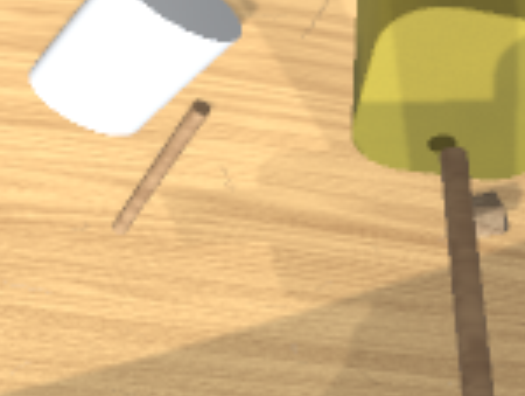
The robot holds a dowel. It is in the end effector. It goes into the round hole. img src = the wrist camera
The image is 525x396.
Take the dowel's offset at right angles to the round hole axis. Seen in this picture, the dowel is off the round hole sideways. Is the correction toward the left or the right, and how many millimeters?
Toward the left, 2 mm
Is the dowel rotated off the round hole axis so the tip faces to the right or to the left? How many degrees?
left, 3°
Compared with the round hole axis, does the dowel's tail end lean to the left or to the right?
right
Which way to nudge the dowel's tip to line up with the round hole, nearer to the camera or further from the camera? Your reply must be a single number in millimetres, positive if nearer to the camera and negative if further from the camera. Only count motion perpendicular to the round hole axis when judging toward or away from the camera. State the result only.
1
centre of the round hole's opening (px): (442, 144)
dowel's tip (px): (453, 153)
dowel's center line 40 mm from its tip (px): (474, 362)
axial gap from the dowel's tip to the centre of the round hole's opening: 1 mm
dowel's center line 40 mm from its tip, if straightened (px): (462, 363)
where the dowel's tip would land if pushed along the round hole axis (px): (452, 147)
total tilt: 3°
